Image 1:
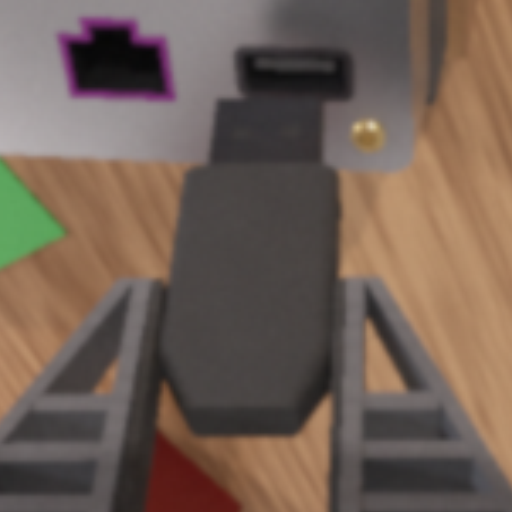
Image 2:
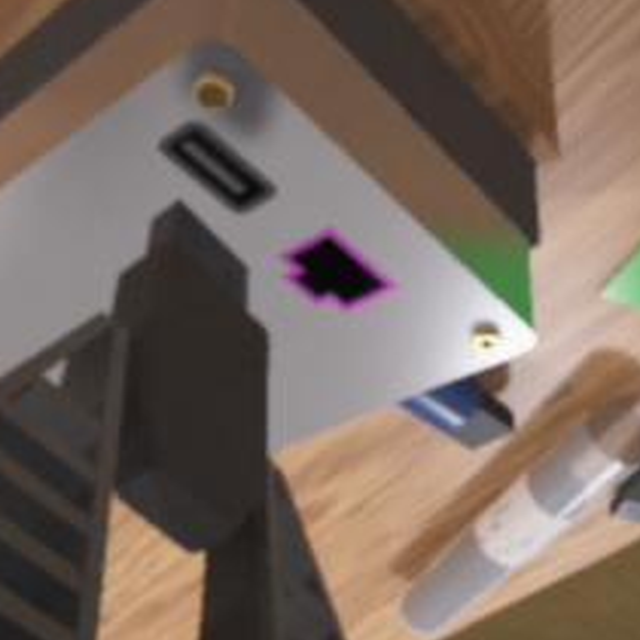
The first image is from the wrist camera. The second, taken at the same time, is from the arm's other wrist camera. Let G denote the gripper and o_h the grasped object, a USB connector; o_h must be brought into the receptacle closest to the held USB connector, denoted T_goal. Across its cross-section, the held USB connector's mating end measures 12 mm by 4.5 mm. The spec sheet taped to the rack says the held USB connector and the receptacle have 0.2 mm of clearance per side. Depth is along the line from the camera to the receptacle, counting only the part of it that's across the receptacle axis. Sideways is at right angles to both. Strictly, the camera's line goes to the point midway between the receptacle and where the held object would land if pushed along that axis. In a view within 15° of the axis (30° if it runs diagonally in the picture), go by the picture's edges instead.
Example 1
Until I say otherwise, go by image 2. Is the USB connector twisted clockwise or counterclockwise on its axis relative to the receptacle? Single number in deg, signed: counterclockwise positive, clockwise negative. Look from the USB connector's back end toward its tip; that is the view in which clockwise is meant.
-2
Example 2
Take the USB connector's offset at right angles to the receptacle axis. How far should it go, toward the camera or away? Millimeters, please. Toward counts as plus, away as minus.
+1 mm
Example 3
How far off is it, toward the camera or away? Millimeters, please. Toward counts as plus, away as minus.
-1 mm
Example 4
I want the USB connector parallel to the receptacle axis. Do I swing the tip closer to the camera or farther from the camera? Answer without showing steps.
closer
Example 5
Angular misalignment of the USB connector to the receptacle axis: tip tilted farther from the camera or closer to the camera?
farther
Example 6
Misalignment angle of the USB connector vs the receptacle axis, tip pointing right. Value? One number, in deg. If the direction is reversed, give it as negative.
-2
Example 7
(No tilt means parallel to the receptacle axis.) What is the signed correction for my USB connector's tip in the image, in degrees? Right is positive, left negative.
2°
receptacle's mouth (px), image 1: [294, 74]
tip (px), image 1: [271, 111]
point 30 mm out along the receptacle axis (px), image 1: [234, 214]
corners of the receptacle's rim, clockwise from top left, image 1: [241, 53], [343, 57], [346, 94], [246, 90]
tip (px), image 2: [201, 243]
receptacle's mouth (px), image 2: [218, 169]
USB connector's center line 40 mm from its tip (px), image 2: [175, 501]
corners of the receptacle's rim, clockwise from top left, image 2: [166, 147], [196, 126], [269, 190], [239, 208]
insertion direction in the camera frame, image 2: [0.10, -0.81, 0.58]
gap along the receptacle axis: 11 mm
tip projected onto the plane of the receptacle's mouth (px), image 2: [213, 175]
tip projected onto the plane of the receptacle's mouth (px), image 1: [291, 65]
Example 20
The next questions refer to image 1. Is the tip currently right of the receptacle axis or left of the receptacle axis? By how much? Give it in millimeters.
left, 1 mm
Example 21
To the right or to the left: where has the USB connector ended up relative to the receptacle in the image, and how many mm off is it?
To the left, 1 mm
